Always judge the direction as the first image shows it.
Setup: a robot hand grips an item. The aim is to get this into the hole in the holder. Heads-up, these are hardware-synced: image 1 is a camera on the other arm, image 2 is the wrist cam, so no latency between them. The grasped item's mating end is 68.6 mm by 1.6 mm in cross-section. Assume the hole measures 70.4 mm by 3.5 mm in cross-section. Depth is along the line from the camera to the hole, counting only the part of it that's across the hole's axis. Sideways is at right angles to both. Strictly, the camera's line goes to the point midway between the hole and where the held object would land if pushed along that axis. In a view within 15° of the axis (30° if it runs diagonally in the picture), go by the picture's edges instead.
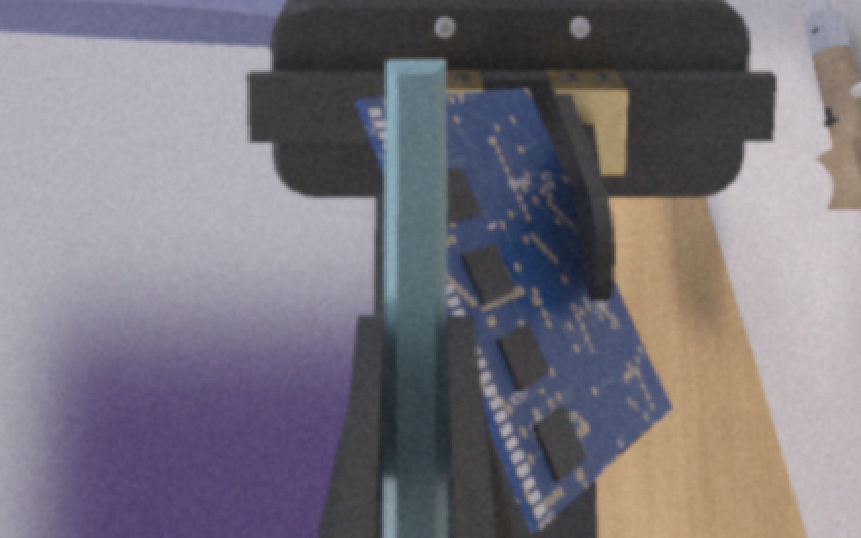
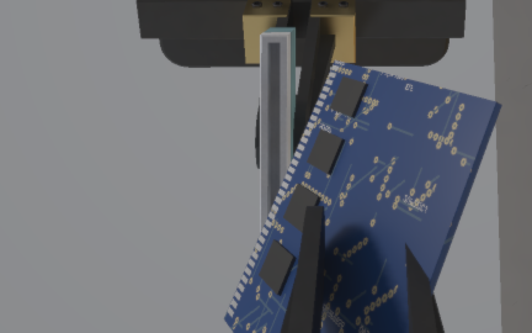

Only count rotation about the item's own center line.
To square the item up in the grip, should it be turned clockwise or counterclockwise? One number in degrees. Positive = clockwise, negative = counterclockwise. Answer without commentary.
26.2
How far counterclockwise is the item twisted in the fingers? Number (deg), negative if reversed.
26.2
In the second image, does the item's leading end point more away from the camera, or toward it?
away
